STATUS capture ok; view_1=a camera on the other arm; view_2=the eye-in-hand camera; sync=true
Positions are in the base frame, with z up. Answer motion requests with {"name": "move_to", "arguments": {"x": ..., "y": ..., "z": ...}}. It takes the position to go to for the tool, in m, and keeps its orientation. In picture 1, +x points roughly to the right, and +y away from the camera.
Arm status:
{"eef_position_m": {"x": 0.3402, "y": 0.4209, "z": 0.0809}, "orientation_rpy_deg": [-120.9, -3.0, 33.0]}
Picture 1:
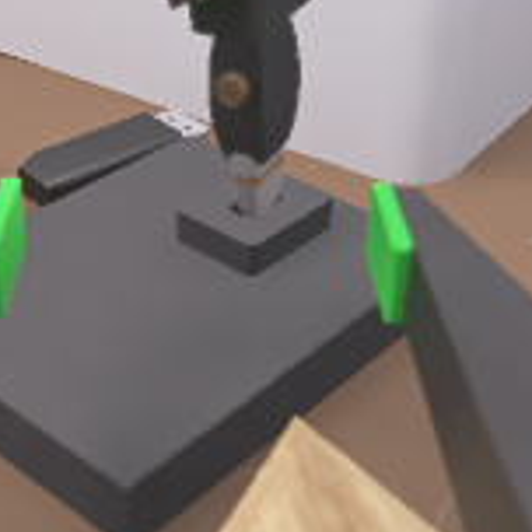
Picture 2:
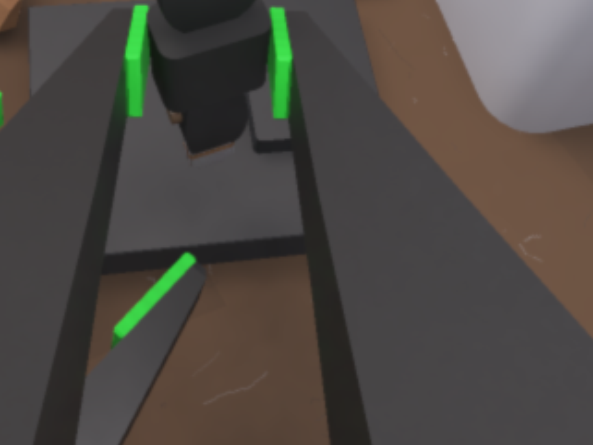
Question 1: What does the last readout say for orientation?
[-120.9, -3.0, 33.0]
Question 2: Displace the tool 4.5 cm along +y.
{"name": "move_to", "arguments": {"x": 0.3402, "y": 0.4659, "z": 0.0809}}
